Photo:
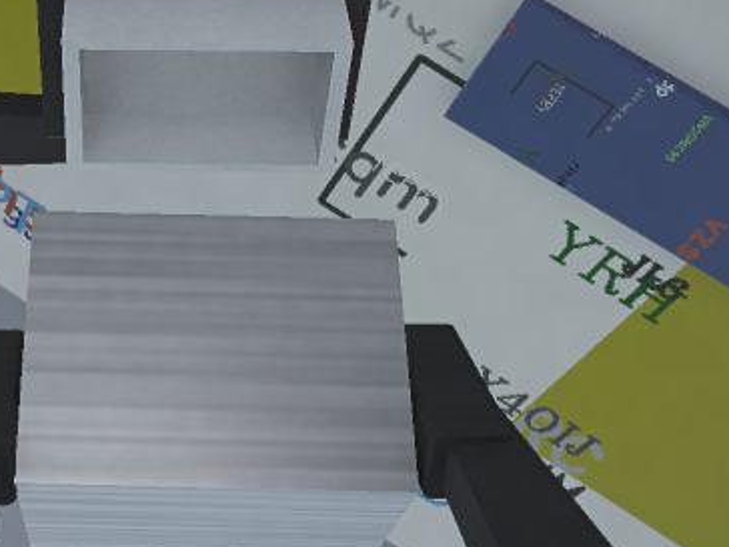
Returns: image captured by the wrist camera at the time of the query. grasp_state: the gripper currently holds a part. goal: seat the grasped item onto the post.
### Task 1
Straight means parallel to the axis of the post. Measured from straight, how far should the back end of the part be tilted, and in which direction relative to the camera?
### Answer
17°, toward the camera

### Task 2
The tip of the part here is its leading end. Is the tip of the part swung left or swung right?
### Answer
It's swung right.

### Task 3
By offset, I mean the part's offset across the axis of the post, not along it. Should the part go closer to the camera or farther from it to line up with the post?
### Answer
Closer

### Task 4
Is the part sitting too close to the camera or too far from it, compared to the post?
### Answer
Too far

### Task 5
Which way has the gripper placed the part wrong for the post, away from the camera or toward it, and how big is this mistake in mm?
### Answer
Away from the camera, 4.3 mm.
